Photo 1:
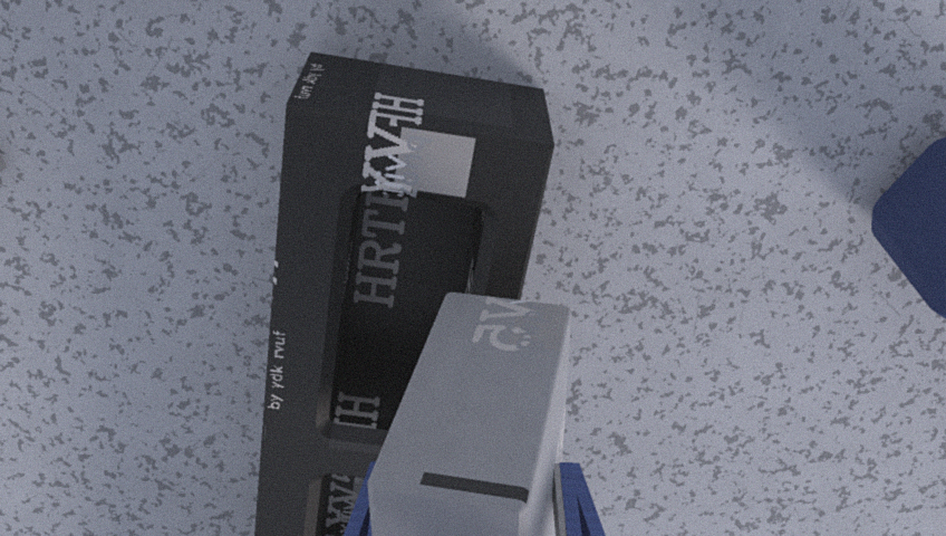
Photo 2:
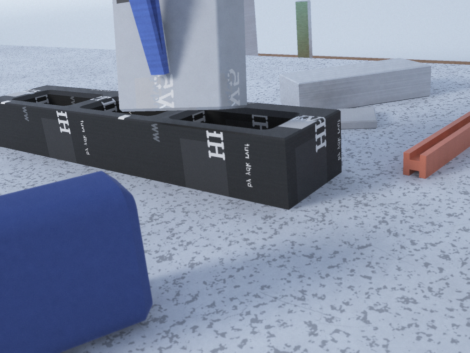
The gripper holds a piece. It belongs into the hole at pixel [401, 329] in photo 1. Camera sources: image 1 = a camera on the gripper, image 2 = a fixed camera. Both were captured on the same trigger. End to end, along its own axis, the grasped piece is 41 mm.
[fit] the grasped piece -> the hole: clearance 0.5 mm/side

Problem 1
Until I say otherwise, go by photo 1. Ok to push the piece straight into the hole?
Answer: Not yet. Swing the piece's back end 12° to the right and 4° nearer to the camera, pivoting on its leading end. Turn it 9° clockwise, as seen from its back end. Shift the piece 17.3 mm to the left and 10.6 mm nearer to the camera. Then push it straight in.
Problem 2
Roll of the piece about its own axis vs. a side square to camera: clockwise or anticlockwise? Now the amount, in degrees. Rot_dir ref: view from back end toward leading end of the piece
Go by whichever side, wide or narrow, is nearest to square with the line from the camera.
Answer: 11° anticlockwise
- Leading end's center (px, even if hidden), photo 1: (506, 408)
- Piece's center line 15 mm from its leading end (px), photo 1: (488, 473)
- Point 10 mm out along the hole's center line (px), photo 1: (397, 365)
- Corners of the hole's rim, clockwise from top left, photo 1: (353, 194), (487, 214), (442, 444), (326, 430)
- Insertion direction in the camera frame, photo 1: [0.00, -0.50, 0.87]
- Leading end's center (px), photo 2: (182, 109)
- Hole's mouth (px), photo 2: (232, 115)
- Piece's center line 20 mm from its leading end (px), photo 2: (179, 53)
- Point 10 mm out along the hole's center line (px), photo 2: (230, 90)
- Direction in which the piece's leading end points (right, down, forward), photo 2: [0.03, 0.99, 0.15]
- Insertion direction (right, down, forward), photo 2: [0.09, 0.93, 0.35]
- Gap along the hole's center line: 6.4 mm
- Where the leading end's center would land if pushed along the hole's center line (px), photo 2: (184, 126)
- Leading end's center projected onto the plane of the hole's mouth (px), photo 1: (505, 384)
